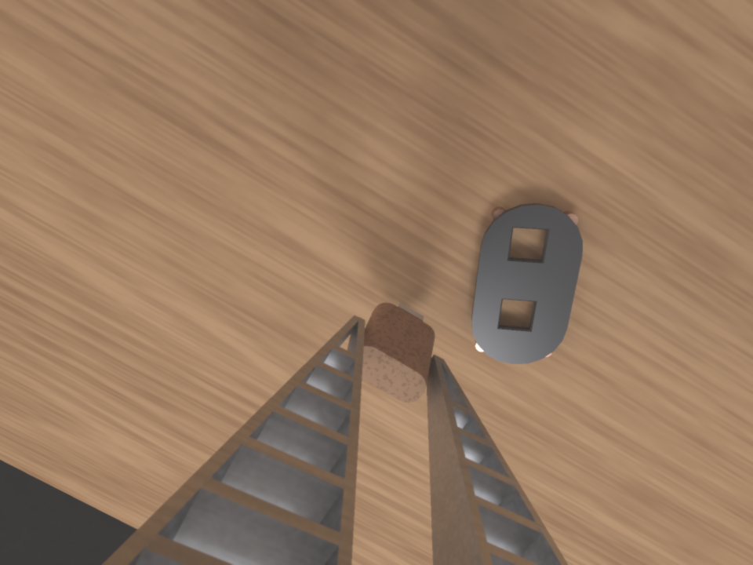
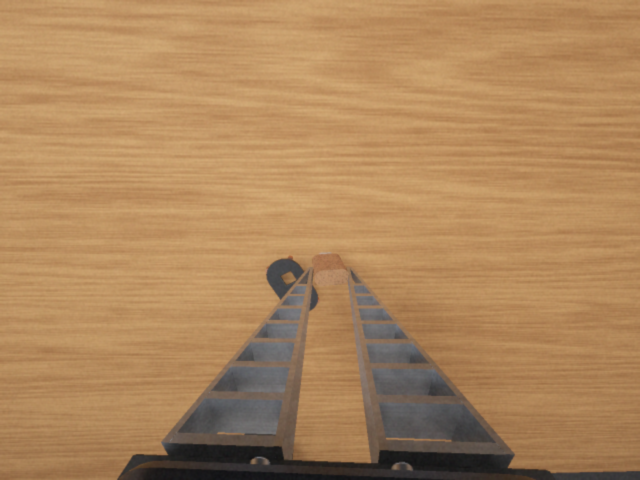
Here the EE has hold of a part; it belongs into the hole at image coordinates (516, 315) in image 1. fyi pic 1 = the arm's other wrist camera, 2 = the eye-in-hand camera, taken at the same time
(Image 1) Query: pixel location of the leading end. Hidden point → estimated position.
(405, 319)

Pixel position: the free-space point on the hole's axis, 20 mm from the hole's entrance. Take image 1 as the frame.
(526, 342)

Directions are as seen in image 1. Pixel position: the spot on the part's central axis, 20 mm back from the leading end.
(396, 345)

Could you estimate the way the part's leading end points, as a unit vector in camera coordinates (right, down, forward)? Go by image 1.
[0.20, -0.36, 0.91]

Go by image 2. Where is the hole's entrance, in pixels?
(288, 278)

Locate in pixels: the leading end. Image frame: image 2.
(325, 257)

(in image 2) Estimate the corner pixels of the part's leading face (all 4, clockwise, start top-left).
(319, 252), (330, 252), (330, 262), (320, 263)

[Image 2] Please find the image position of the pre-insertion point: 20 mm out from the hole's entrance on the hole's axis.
(285, 291)

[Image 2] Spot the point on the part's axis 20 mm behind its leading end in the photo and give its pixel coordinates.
(328, 267)

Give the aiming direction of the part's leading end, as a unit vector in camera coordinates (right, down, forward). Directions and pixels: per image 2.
[-0.10, -0.30, 0.95]

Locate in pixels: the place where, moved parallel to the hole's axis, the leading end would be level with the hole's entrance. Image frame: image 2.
(325, 256)

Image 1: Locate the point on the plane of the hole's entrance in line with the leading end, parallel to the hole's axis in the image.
(405, 315)

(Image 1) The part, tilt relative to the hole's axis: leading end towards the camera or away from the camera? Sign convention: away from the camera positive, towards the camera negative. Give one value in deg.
1

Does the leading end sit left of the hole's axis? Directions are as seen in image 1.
yes

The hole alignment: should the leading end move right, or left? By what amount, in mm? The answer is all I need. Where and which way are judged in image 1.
40.9 mm right

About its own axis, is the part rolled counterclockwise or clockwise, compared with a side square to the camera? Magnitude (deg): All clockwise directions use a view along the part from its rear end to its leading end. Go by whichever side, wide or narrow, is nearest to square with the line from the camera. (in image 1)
14° clockwise

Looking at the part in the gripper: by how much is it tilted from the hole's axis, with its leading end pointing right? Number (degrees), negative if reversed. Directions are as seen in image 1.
5

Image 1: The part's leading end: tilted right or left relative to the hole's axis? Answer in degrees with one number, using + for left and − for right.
-5

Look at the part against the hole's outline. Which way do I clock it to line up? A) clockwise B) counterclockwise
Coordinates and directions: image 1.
B

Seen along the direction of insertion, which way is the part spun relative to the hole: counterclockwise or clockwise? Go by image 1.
It's spun clockwise.

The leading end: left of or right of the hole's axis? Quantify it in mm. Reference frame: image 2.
31.7 mm right

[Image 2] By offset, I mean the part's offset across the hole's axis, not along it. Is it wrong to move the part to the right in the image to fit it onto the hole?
Yes
